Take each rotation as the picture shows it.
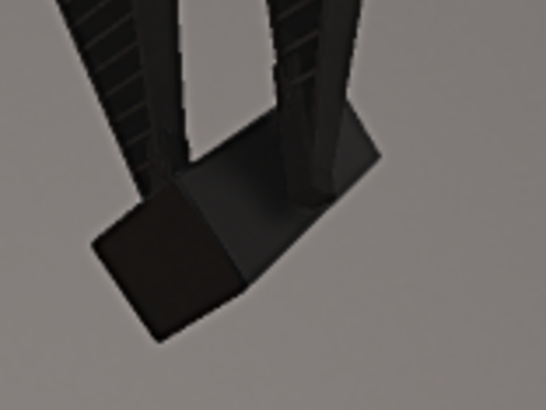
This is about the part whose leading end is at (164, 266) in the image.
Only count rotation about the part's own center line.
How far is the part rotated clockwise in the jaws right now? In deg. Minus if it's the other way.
-10

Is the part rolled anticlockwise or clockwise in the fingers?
anticlockwise
